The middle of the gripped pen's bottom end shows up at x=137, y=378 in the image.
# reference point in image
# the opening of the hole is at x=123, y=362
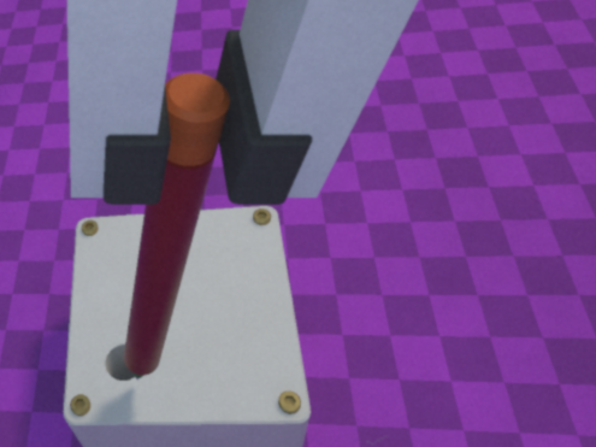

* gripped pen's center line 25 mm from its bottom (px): x=144, y=346
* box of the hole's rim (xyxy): [105, 344, 142, 380]
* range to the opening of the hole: 21.1 cm
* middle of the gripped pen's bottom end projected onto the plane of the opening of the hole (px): x=139, y=383
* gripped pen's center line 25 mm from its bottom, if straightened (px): x=125, y=343
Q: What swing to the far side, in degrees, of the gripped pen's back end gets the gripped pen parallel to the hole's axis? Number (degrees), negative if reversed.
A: 5
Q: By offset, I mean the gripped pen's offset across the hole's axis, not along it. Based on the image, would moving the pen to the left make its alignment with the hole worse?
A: No
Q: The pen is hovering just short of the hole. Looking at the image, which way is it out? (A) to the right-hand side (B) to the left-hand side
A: A
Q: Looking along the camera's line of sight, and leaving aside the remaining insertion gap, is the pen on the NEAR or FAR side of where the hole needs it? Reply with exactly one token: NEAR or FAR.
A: NEAR
